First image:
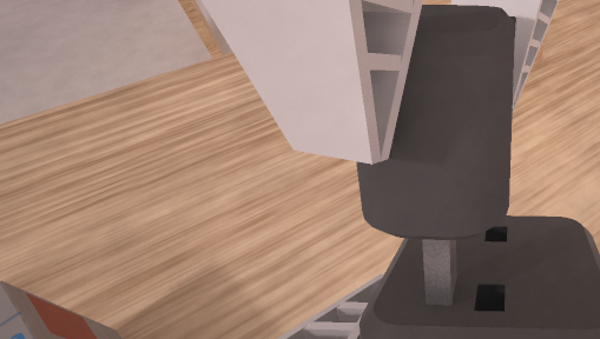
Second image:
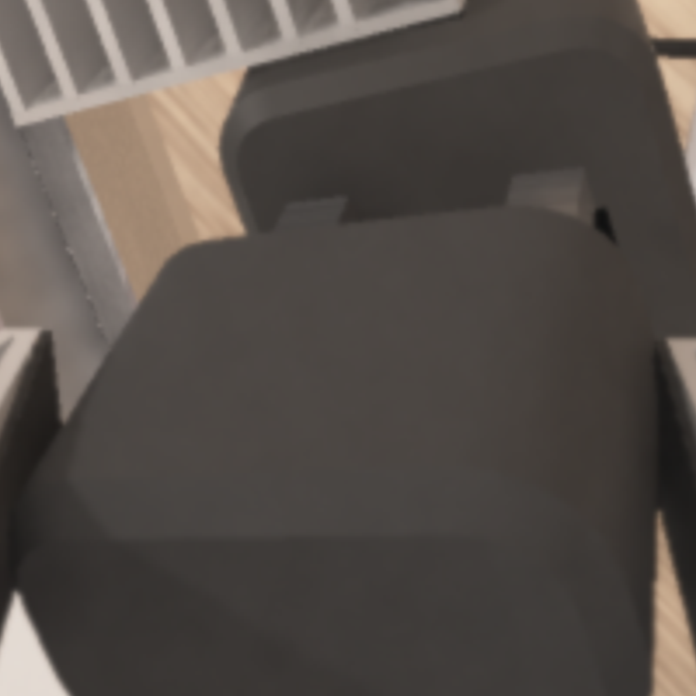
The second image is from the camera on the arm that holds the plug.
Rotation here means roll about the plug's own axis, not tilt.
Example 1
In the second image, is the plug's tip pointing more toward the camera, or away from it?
away
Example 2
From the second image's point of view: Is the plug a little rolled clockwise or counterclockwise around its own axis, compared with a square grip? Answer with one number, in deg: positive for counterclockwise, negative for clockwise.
17.4
